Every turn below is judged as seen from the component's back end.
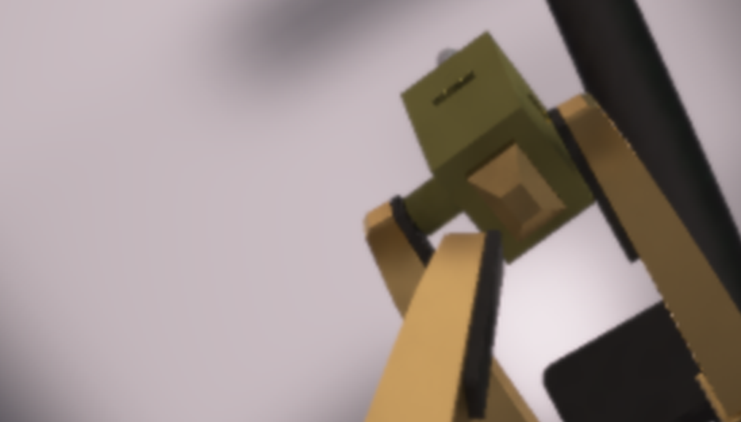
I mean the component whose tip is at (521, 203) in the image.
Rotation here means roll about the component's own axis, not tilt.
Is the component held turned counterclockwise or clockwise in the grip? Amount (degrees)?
Clockwise, 8°
